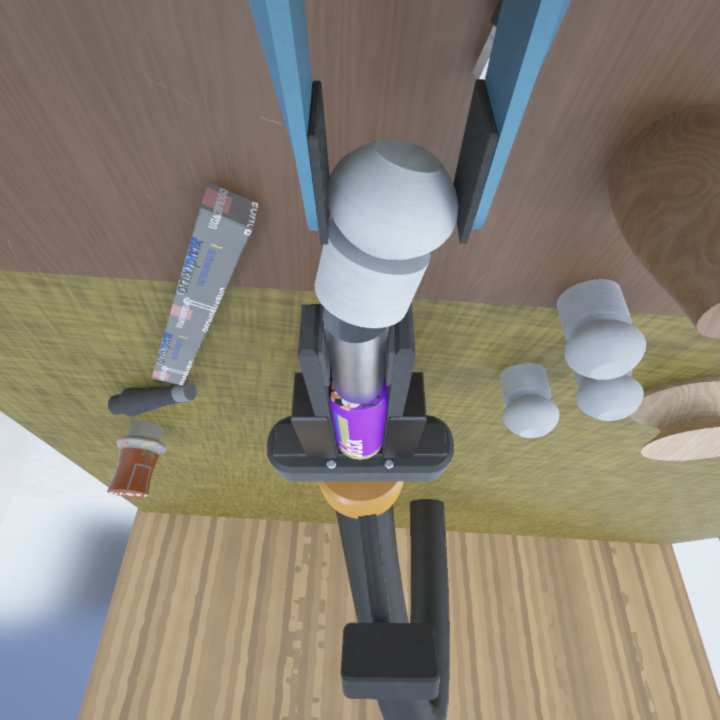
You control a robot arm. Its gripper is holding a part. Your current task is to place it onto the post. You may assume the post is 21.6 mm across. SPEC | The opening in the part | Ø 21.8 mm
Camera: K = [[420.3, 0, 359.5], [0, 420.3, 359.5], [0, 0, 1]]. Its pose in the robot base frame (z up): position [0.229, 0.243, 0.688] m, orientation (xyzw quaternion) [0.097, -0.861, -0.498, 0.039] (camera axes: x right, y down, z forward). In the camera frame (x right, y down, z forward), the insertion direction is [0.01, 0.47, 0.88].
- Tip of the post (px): (356, 314)
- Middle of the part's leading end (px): (361, 294)
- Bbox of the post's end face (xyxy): [323, 288, 389, 343]
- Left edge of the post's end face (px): (323, 315)
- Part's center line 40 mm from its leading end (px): (404, 165)
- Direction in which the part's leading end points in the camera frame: [-0.25, 0.65, 0.72]
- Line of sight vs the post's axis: 34.4 deg
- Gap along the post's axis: 9.3 mm
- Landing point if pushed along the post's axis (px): (362, 311)
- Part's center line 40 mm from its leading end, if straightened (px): (360, 183)
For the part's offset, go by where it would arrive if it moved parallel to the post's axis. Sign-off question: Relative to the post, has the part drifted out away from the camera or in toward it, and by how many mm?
Out away from the camera, 1.0 mm
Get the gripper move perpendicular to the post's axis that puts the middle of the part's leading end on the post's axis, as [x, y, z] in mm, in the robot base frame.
[1.8, 0.4, 1.1]
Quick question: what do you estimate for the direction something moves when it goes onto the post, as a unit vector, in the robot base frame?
[-0.21, 0.98, -0.03]
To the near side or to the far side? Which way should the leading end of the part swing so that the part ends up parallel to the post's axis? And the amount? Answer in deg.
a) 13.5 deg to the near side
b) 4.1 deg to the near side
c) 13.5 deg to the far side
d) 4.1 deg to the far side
c
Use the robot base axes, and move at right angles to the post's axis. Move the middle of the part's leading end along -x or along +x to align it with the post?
+x
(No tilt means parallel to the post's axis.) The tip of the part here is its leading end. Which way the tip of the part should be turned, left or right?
It should be turned to the right.
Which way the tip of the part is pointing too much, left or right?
It points too much to the left.
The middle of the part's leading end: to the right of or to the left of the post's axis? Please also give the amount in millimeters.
Right, 1.9 mm
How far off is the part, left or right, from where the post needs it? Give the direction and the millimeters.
1.9 mm right
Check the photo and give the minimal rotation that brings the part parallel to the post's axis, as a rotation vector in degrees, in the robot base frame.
[-14, -2, 15]
